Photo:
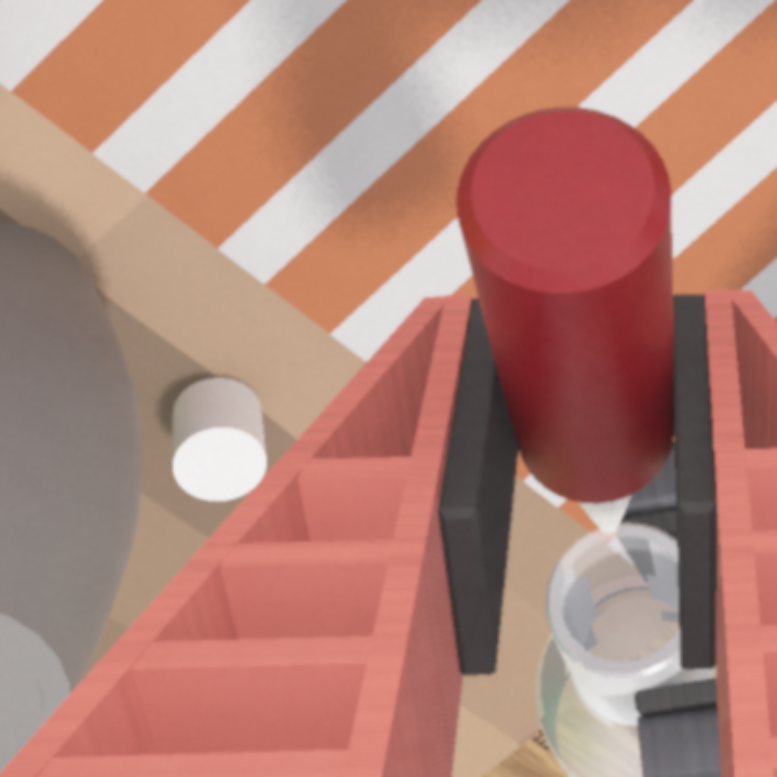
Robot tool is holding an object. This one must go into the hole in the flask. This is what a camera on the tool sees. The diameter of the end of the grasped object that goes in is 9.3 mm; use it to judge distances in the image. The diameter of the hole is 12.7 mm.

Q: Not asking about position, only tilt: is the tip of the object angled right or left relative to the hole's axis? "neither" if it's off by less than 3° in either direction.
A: neither
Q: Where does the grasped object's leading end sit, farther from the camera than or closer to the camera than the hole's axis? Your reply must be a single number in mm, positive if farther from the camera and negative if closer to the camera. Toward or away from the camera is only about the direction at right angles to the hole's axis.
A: 3.5
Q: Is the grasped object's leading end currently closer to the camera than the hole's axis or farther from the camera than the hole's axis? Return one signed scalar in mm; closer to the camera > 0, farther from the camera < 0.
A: -3.5
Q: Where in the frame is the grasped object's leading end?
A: (608, 523)
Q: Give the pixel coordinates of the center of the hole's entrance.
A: (624, 597)
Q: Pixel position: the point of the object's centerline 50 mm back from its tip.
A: (575, 277)
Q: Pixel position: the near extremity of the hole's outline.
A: (640, 658)
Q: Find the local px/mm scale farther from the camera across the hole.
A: 9.8
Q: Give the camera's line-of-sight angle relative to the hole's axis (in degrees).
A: 16°
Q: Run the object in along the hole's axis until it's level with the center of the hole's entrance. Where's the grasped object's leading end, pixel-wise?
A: (619, 563)
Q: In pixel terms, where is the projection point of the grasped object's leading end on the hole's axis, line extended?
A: (613, 560)
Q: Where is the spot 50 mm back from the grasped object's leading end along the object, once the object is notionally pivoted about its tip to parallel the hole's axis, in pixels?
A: (542, 279)
